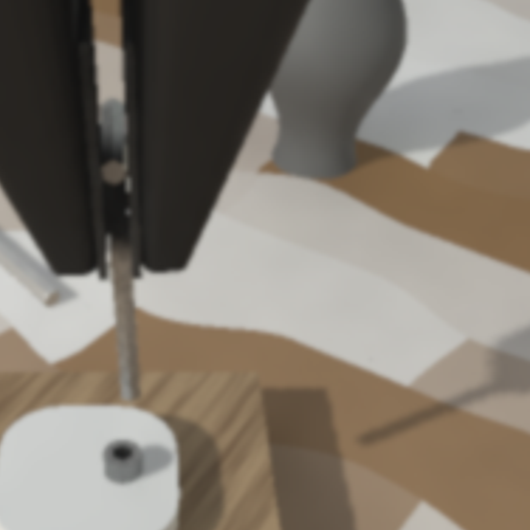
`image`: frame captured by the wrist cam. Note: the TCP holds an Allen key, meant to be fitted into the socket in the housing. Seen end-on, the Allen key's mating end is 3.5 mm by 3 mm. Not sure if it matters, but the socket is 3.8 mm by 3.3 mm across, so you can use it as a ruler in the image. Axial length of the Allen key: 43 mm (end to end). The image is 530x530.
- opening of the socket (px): (122, 452)
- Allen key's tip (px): (131, 395)
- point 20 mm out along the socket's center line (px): (121, 358)
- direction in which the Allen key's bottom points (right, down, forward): [0.03, 0.68, 0.73]
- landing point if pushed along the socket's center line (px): (131, 449)

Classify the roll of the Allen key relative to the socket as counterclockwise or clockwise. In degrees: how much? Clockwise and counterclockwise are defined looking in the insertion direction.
Unclear from this view: somewhere between 18° clockwise and 28° counterclockwise. I'd look again from closer, or from another side.

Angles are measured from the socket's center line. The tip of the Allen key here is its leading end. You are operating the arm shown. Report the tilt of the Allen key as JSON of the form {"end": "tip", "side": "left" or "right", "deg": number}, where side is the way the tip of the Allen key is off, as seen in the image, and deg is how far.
{"end": "tip", "side": "right", "deg": 3}

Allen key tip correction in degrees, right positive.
-3

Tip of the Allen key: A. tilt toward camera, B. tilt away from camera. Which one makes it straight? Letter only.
A

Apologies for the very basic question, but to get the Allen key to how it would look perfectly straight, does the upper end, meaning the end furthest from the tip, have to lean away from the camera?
Yes

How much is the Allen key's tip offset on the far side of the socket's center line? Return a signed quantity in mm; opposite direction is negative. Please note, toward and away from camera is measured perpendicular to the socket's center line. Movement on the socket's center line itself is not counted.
+1
